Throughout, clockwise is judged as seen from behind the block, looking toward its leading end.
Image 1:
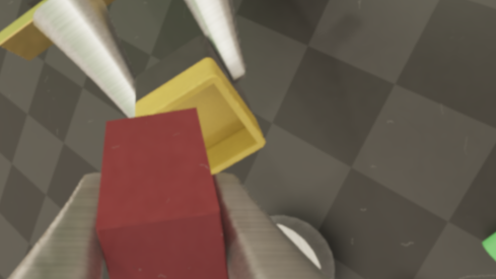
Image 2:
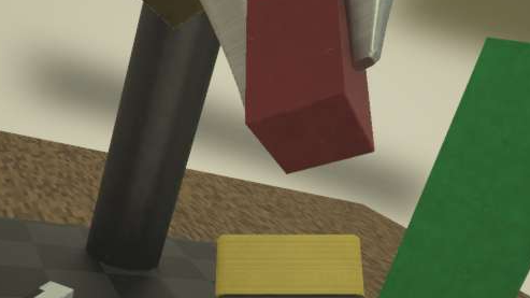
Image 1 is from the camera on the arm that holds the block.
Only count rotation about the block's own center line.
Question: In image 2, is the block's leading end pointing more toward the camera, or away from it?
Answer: toward
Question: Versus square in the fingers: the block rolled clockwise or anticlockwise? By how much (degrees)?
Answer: 10° anticlockwise
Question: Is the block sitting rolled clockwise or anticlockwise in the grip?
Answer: anticlockwise
